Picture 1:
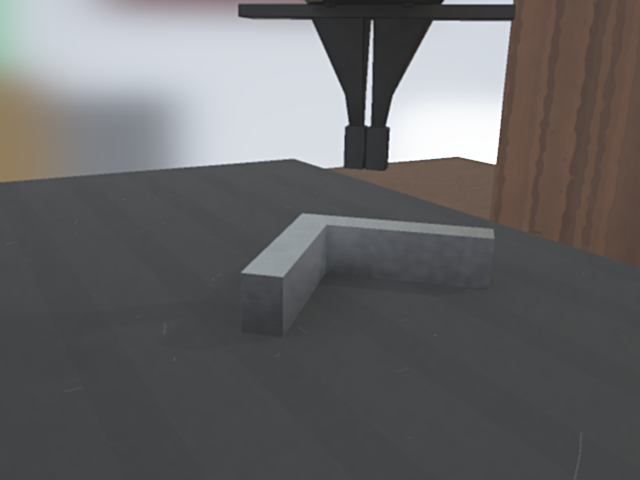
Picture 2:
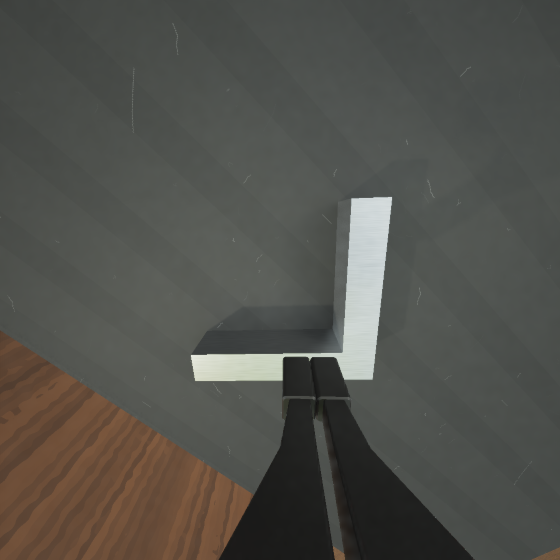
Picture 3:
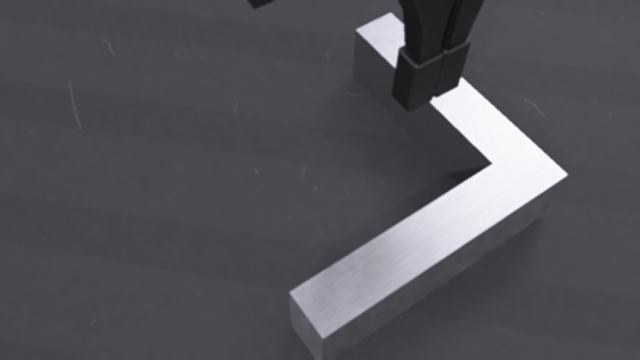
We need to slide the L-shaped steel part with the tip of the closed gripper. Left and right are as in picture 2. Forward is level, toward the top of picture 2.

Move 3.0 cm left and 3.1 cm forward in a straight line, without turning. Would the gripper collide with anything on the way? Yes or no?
No
